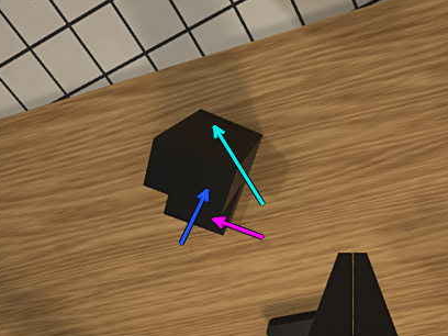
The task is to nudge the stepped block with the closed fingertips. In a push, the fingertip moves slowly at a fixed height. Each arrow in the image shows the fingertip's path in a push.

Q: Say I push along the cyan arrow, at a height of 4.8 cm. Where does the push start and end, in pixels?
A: From (262, 203) to (214, 127)

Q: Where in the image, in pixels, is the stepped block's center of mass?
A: (209, 170)

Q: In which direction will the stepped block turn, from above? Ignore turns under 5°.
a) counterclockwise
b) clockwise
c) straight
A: a
